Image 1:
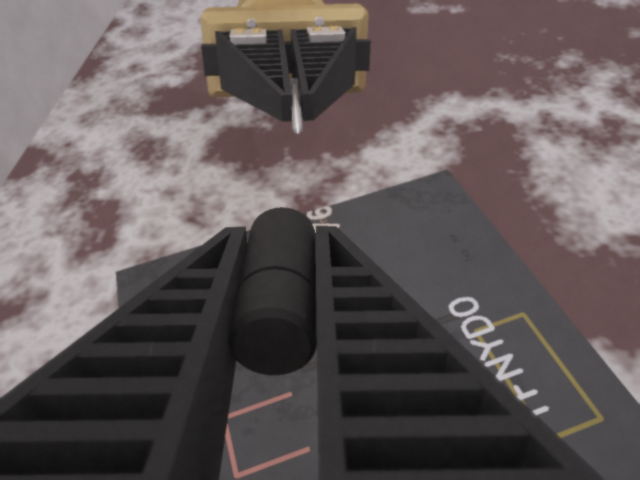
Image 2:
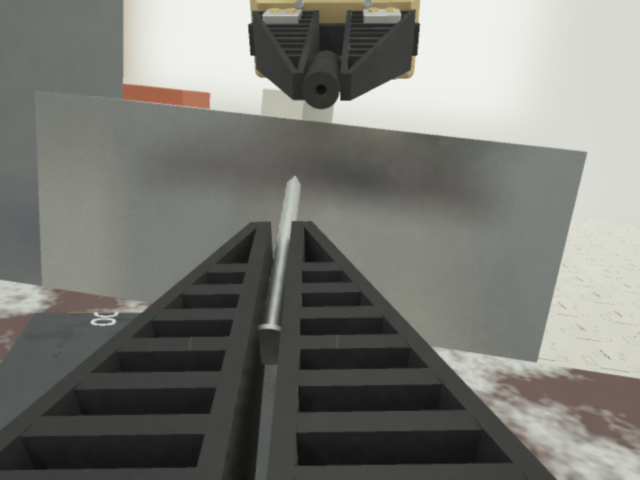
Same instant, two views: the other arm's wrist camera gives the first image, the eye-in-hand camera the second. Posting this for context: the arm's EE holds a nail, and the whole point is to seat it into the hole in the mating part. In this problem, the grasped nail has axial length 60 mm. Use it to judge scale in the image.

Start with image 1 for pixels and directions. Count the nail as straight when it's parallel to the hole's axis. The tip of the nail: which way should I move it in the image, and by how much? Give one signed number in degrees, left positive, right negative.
2.6°
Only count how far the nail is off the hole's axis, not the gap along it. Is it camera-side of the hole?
No.
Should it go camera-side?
Yes.
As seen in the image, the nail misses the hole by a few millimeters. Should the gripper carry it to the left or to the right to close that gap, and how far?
To the left, 1.8 mm
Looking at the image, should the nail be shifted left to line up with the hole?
Yes
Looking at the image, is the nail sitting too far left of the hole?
No
